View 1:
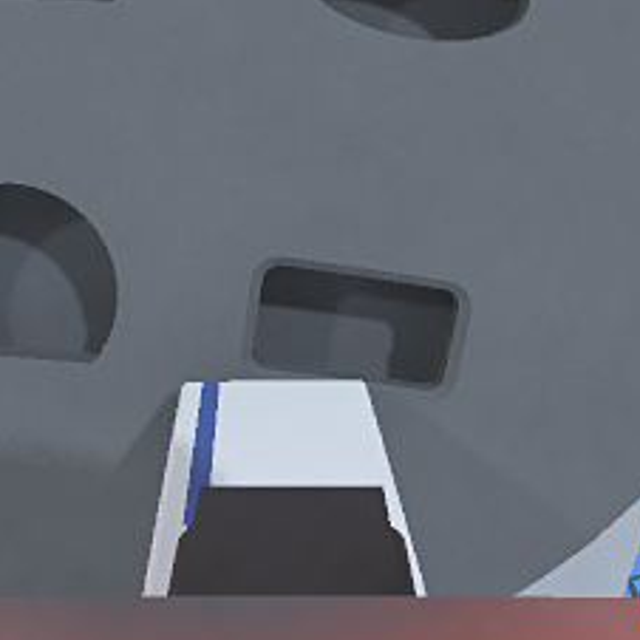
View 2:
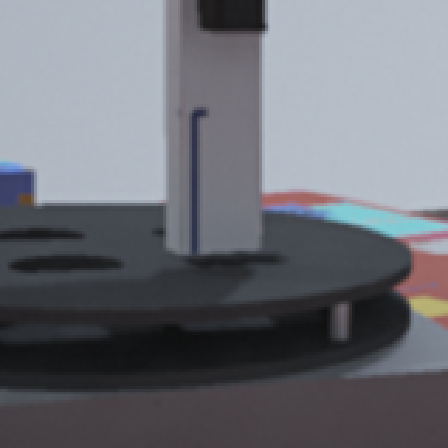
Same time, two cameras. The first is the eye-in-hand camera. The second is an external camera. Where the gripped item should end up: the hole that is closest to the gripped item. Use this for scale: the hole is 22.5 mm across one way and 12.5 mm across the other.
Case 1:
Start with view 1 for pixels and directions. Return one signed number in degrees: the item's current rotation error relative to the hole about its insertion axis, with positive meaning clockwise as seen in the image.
-8
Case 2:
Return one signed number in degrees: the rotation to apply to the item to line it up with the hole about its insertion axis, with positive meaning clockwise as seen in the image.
8
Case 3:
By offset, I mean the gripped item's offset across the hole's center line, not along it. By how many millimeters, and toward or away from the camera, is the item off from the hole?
7.6 mm away from the camera.
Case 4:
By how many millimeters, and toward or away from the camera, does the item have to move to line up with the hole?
7.6 mm toward the camera.
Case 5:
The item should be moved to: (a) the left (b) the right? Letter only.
b
